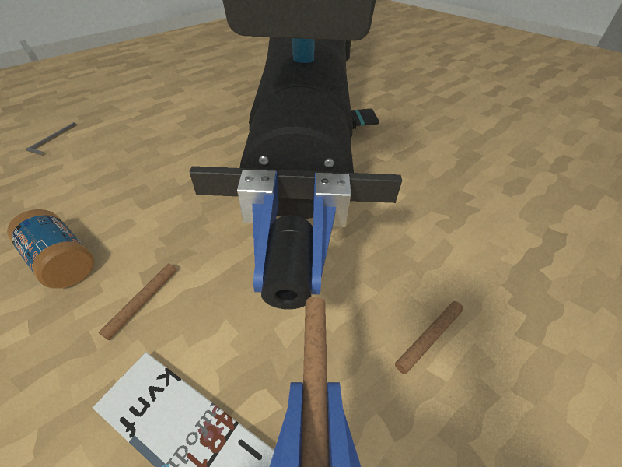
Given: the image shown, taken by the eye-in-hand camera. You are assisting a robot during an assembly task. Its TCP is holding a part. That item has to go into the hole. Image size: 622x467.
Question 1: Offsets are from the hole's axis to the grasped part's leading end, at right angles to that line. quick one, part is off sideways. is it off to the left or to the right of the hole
to the right
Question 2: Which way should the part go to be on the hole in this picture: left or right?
left
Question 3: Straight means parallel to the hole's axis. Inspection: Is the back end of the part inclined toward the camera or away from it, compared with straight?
The back end is inclined 4.9° toward the camera.
